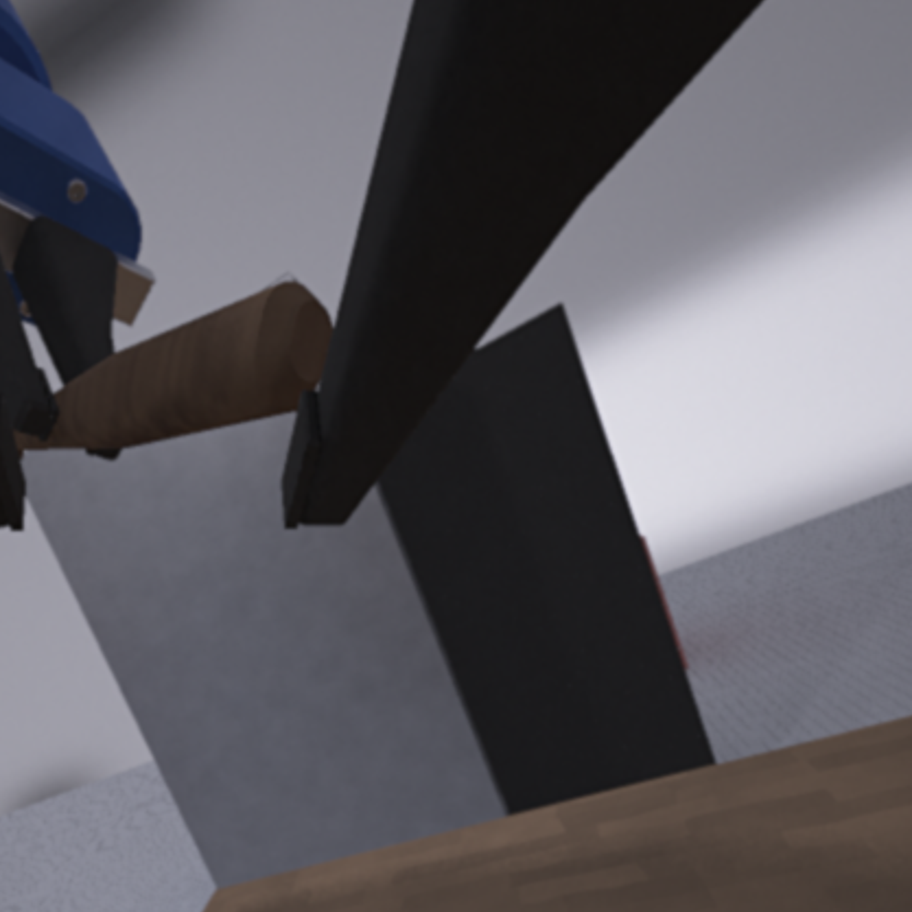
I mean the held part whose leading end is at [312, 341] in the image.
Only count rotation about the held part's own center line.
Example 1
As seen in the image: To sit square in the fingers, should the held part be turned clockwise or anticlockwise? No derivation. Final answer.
Anticlockwise

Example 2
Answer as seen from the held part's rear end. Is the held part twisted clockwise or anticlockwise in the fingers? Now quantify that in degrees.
4° anticlockwise

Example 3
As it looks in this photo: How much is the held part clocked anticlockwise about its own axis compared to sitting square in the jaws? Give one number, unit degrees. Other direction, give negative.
-4

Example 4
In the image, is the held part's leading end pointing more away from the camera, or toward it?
Toward
